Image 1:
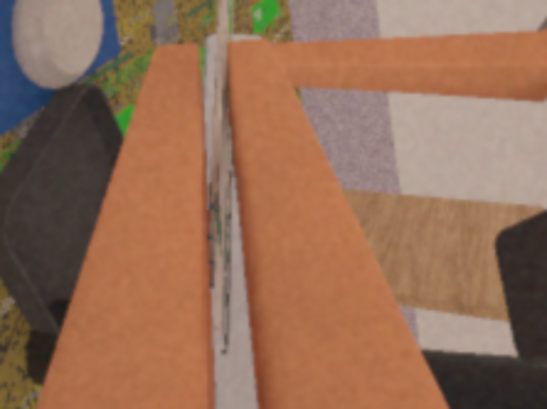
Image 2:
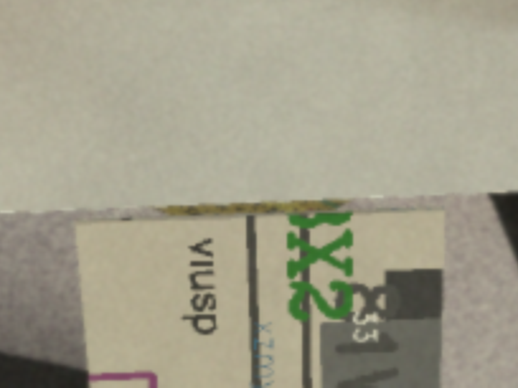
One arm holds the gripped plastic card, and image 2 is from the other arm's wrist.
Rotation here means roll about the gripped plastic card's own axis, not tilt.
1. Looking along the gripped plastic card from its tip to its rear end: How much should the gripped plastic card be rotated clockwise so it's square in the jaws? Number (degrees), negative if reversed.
6.4
